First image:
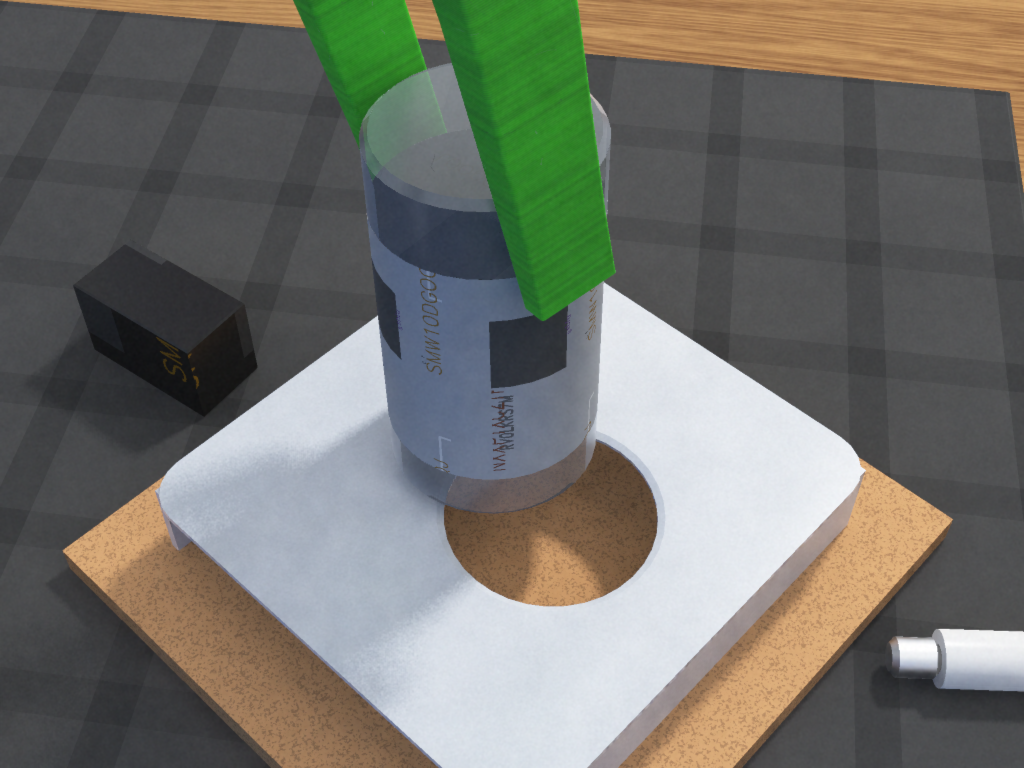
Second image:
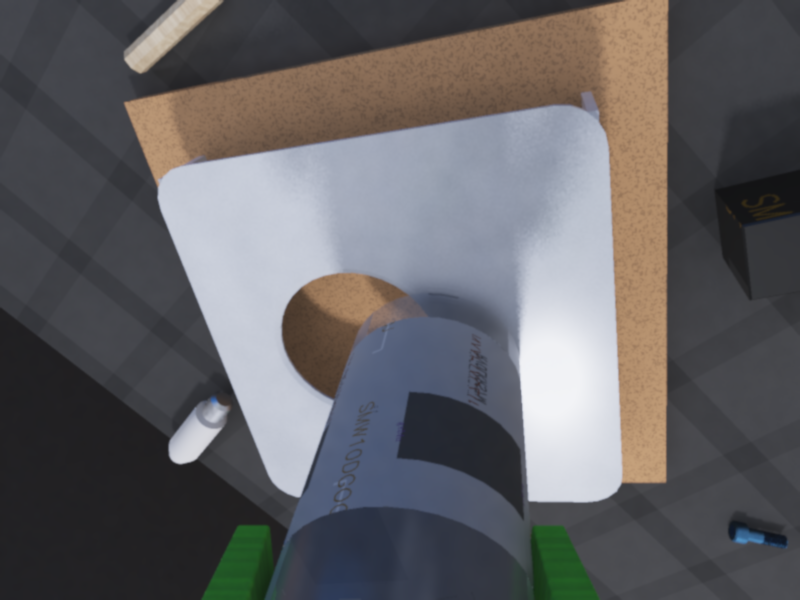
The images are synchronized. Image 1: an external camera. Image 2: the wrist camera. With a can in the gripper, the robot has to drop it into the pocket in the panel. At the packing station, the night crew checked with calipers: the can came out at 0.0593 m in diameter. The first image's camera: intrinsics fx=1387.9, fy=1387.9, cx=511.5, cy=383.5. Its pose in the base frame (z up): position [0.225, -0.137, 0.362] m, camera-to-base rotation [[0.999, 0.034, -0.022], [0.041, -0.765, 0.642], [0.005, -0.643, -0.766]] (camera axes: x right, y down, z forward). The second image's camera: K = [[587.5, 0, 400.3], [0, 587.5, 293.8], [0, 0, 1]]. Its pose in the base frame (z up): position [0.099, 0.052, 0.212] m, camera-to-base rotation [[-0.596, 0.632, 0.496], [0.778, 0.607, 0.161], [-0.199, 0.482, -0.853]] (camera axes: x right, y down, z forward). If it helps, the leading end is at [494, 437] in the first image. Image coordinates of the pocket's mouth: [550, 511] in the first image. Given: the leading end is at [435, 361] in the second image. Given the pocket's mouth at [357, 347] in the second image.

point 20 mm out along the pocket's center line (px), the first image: [552, 469]
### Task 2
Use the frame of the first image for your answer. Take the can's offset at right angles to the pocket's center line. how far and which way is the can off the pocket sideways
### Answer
16.6 mm left
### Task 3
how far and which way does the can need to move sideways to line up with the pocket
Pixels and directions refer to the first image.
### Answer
16.6 mm right
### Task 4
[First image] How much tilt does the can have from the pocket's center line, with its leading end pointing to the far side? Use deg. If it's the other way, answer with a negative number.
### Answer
-4
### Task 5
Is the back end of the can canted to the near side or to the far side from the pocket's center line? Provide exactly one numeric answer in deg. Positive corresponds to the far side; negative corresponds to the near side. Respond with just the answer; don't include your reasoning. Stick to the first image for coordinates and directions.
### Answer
4
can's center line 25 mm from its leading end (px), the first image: [492, 378]
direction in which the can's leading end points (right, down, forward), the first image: [0.01, 0.69, 0.72]
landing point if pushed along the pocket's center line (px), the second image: [436, 358]
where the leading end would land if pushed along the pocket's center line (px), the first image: [494, 442]
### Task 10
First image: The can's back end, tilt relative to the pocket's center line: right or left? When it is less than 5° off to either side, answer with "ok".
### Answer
ok
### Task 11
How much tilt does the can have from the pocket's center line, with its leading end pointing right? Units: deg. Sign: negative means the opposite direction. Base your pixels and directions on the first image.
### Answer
1
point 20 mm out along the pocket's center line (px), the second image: [341, 379]
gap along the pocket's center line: 2.1 mm
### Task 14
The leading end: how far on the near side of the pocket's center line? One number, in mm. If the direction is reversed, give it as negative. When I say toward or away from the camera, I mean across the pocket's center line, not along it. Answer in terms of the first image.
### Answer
-24.2
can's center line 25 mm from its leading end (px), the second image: [428, 408]
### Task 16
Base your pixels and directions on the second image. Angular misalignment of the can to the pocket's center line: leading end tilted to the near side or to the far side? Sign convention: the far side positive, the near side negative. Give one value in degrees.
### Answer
0
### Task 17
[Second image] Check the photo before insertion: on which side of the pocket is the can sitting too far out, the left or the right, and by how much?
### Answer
The right, 28.4 mm
